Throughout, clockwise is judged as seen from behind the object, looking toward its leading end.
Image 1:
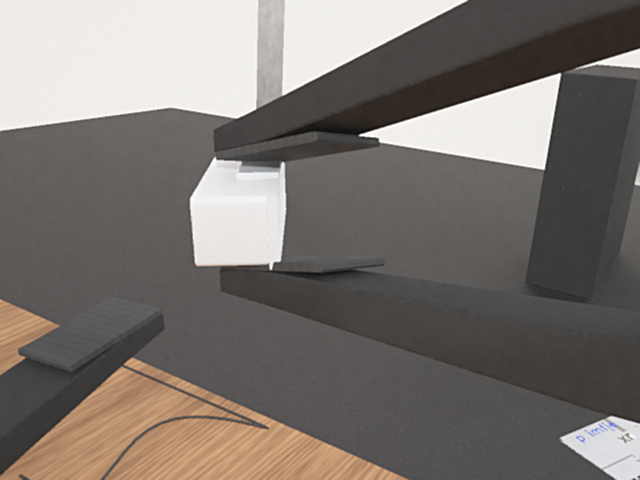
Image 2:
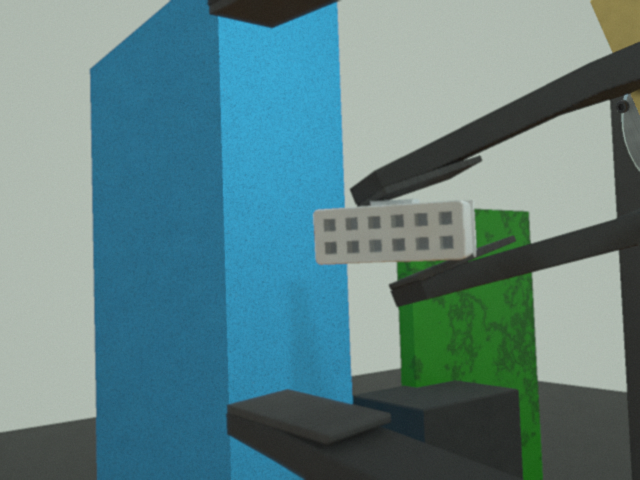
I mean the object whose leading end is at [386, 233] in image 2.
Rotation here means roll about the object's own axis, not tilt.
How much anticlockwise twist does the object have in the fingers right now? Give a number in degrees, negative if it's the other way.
19
